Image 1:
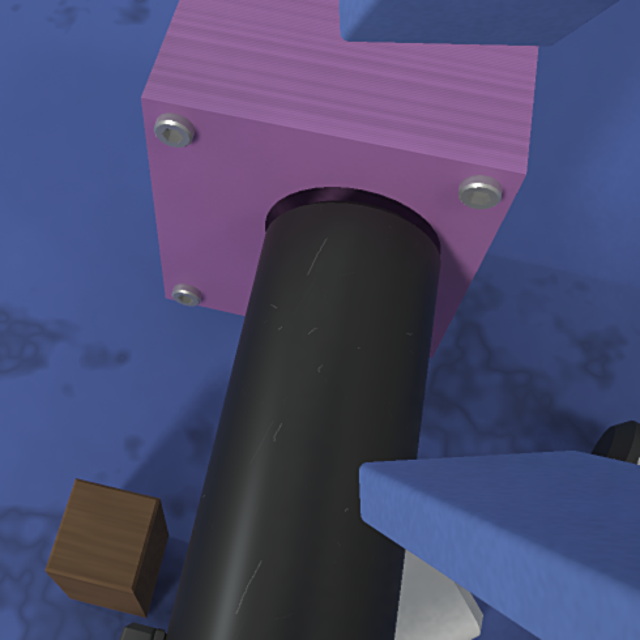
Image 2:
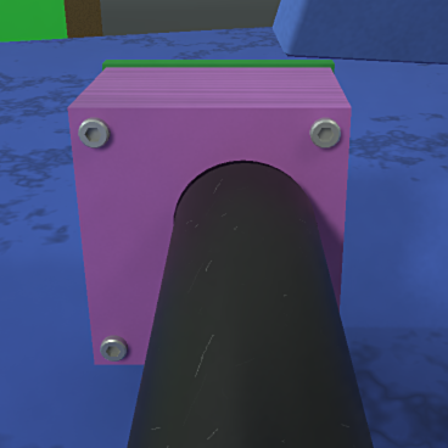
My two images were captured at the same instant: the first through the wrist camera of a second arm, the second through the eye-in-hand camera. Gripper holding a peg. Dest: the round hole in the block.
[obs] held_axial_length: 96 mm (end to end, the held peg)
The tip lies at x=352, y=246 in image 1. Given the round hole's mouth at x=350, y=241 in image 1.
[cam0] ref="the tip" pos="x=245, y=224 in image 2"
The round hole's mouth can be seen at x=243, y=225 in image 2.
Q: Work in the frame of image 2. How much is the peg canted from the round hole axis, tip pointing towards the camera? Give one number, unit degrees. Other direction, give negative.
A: 0.2
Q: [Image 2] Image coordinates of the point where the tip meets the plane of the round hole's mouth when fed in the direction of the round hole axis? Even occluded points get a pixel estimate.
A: x=245, y=221
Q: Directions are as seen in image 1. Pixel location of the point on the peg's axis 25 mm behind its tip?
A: x=329, y=370
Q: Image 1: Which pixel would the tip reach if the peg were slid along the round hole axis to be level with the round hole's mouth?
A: x=353, y=238
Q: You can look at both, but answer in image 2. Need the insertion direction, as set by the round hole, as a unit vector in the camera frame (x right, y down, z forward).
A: [0.00, -0.35, 0.94]
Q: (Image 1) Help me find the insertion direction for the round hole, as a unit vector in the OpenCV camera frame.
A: [0.24, -0.84, 0.48]
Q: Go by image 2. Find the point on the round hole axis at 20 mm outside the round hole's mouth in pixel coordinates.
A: x=242, y=270
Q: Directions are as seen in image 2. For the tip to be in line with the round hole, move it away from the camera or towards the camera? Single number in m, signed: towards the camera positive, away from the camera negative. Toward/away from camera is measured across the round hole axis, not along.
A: -0.0011
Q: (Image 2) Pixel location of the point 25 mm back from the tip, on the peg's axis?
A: x=246, y=284
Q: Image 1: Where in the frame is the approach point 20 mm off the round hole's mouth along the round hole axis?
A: x=330, y=336
